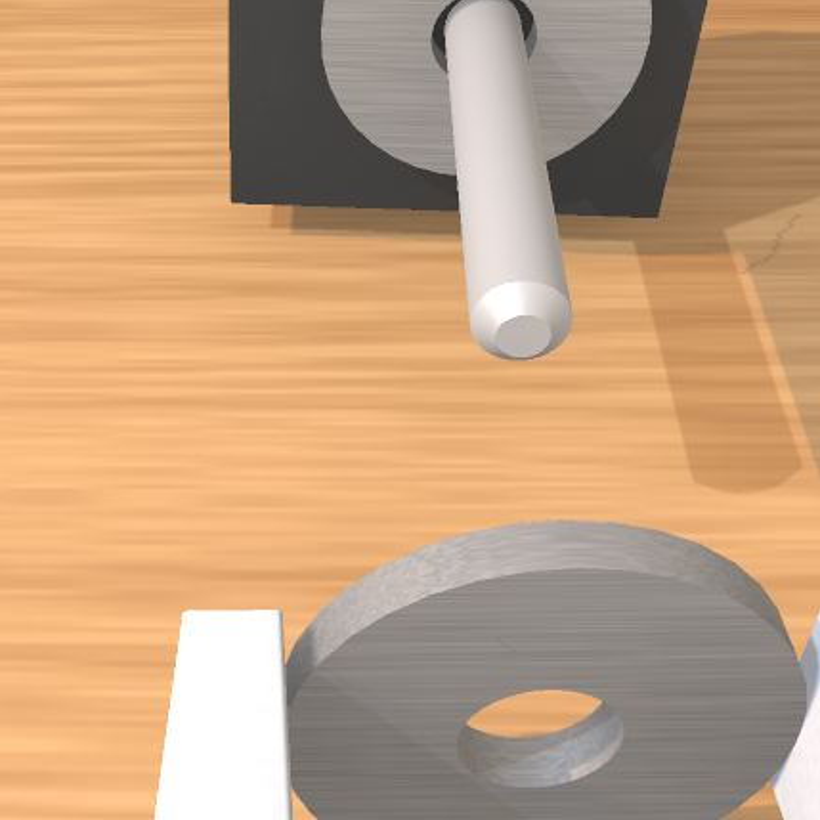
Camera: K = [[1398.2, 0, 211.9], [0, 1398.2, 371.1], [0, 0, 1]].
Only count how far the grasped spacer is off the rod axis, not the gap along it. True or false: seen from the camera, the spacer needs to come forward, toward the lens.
True
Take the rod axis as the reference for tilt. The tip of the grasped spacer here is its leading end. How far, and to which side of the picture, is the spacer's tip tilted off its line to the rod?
5° to the left
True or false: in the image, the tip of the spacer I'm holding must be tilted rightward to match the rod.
True
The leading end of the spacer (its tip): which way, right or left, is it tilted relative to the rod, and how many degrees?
Left, 5°
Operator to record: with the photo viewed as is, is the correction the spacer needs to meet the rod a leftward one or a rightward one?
Rightward
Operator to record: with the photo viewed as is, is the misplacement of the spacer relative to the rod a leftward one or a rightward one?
Leftward
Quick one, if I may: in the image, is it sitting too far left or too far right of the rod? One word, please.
left
